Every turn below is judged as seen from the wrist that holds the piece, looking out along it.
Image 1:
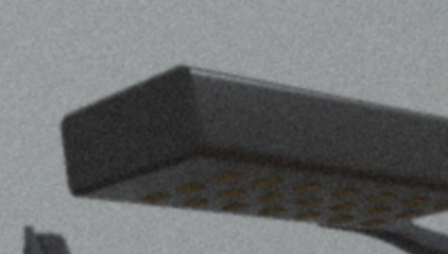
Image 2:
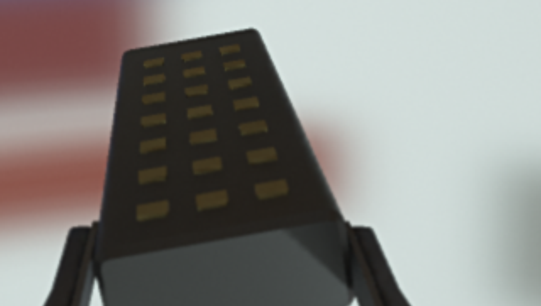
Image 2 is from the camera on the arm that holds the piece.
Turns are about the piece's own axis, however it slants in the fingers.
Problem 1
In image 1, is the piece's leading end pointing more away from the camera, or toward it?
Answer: Toward
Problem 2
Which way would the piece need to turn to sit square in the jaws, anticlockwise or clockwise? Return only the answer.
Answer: Clockwise
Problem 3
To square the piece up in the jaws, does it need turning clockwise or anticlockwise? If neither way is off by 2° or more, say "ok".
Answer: Clockwise
